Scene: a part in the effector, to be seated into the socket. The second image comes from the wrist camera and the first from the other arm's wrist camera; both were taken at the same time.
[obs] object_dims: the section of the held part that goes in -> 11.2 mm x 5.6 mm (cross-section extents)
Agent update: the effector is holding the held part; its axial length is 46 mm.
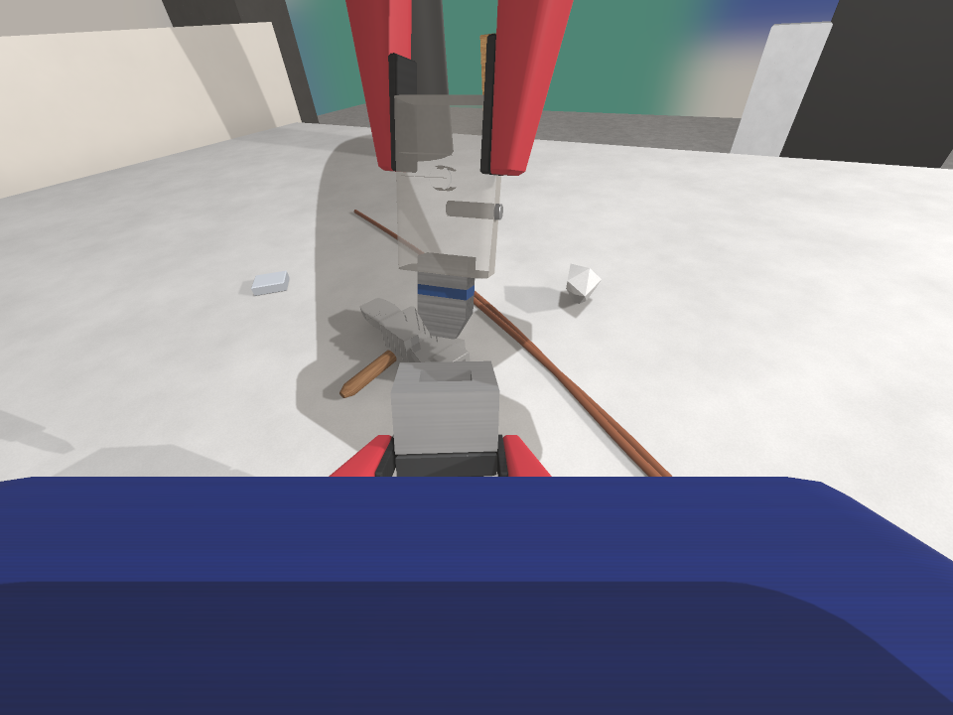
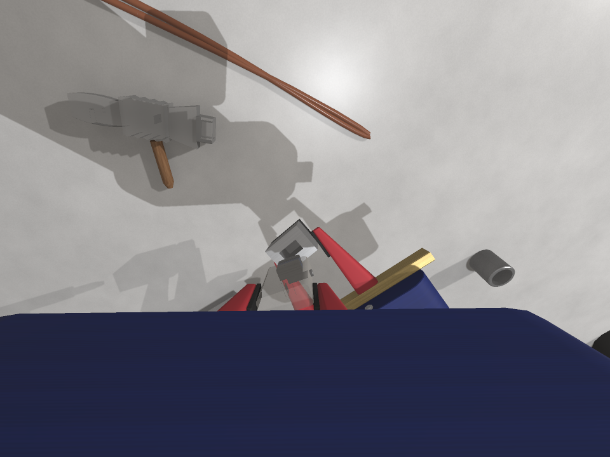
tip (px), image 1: (445, 335)
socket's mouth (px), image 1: (445, 375)
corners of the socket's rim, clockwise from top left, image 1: (420, 370), (470, 369), (472, 380), (418, 381)
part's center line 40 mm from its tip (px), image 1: (449, 138)
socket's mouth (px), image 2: (291, 250)
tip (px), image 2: (291, 259)
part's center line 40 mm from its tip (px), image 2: (286, 294)
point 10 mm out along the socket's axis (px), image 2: (289, 256)
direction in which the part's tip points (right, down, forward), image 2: [0.00, -0.21, 0.98]
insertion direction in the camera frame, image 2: [0.06, -0.21, 0.98]
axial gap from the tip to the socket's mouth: 10.9 mm
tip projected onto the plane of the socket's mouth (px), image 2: (293, 253)
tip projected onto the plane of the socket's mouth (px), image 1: (445, 378)
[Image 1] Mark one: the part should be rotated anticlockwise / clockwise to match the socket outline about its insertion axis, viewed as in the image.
anticlockwise
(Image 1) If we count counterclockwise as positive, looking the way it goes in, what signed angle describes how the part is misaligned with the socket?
-21°
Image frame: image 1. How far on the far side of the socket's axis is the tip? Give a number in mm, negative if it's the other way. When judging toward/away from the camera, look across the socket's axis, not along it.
-2.0
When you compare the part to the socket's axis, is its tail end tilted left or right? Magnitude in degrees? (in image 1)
right, 2°
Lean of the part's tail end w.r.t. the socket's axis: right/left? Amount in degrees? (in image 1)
right, 2°
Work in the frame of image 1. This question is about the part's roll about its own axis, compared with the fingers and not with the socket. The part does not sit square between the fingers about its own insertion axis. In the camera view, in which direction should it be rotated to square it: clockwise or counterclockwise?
Clockwise
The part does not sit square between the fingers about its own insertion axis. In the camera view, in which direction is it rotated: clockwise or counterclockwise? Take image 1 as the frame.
Counterclockwise
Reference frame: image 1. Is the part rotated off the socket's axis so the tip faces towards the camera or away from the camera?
away
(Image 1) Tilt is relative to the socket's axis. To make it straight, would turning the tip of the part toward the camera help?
Yes
